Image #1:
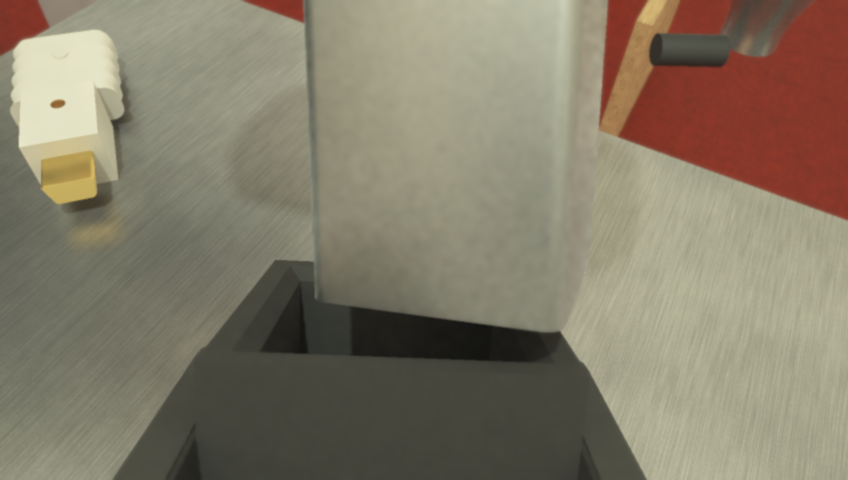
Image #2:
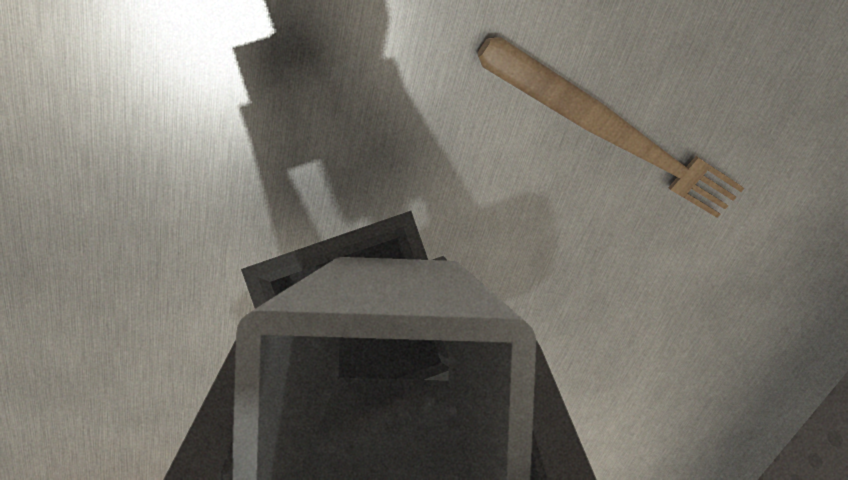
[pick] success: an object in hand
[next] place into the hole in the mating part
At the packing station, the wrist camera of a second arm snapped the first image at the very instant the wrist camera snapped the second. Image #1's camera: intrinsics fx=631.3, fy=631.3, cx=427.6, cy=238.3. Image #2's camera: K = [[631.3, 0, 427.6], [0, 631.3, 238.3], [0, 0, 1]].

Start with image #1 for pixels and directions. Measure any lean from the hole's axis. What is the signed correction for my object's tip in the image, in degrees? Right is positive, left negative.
-3°
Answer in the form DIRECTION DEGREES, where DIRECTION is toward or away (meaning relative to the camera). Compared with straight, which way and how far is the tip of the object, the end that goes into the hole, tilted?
away 2
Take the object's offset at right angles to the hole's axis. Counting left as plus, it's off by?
-8.8 mm
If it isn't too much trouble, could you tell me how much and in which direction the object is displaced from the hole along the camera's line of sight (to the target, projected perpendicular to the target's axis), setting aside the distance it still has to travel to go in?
2.1 mm toward the camera
